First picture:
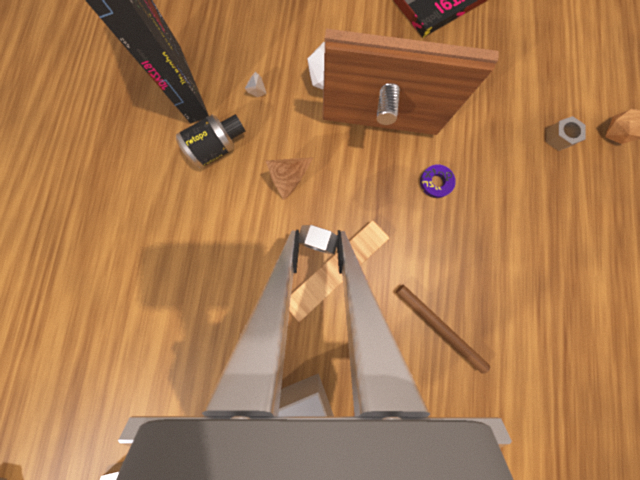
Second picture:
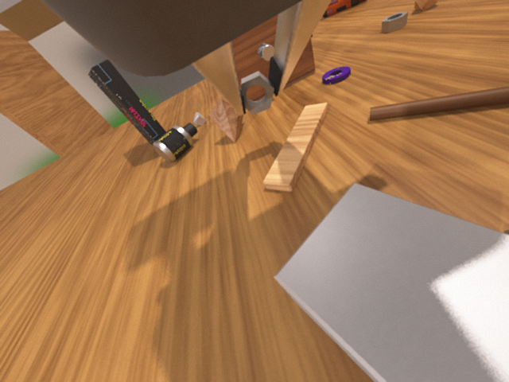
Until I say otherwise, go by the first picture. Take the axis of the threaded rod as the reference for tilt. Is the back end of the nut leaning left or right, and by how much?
Left, 10.1°
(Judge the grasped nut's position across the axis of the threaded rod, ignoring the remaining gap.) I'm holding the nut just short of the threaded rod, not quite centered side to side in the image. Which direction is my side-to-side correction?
Rightward.
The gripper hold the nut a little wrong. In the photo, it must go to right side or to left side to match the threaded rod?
Right side
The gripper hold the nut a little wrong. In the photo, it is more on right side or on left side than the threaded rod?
Left side
